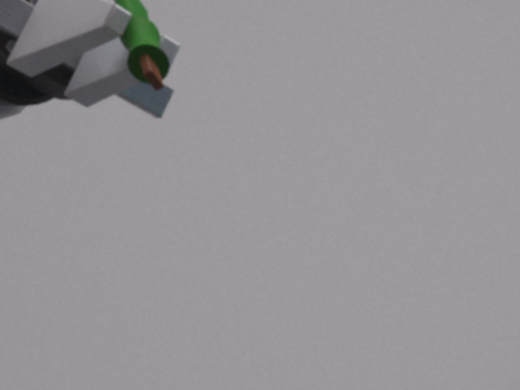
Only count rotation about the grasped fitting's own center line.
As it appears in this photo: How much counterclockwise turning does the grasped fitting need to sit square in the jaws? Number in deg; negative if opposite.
21
